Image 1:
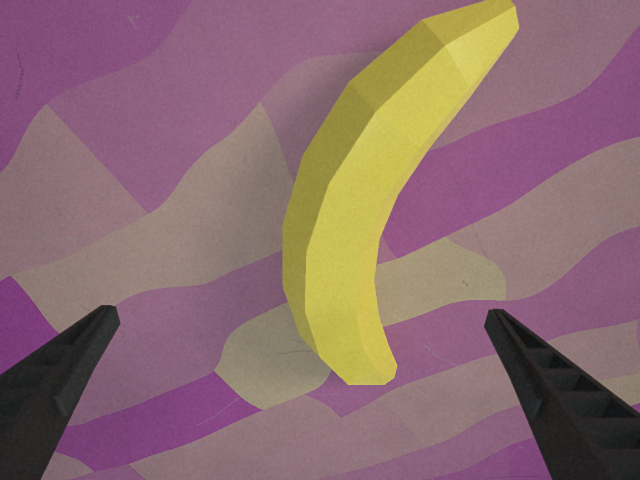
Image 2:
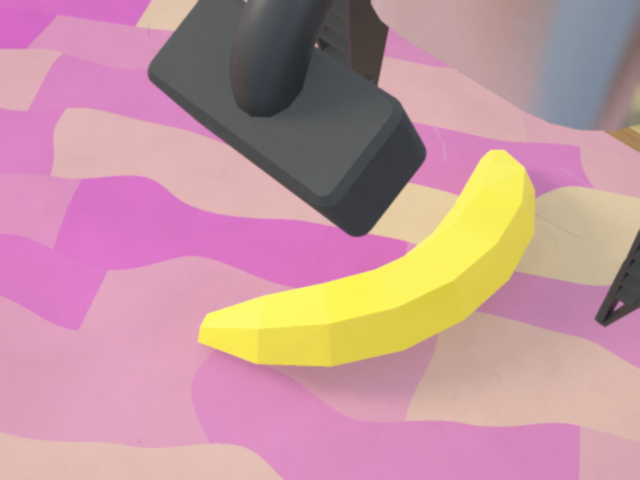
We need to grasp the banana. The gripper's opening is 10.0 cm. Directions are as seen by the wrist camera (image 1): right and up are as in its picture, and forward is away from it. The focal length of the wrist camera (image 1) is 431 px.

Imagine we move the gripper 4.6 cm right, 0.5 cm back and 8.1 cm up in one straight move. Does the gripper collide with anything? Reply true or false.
false

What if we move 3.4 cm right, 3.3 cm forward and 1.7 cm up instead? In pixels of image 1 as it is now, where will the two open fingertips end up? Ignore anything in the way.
(261, 248) and (546, 251)

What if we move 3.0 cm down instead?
(118, 424) and (485, 426)

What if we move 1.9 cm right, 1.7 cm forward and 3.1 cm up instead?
(205, 204) and (526, 209)

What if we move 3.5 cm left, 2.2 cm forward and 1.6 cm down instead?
(43, 351) and (353, 353)

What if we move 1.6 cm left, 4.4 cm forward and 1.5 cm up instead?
(130, 254) and (398, 257)

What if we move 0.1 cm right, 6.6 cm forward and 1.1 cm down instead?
(192, 314) and (428, 316)
